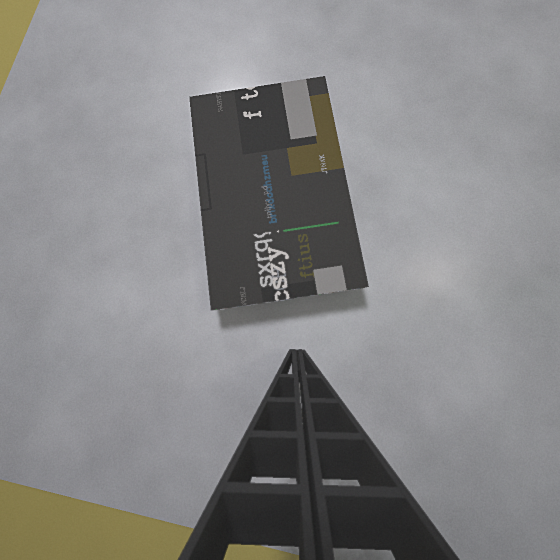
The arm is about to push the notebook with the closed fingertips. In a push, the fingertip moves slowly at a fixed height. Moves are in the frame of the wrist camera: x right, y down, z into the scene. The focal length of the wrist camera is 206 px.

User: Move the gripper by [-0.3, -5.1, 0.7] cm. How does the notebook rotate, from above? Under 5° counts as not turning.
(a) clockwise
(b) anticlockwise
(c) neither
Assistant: c

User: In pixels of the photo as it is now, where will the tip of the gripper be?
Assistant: [289, 256]
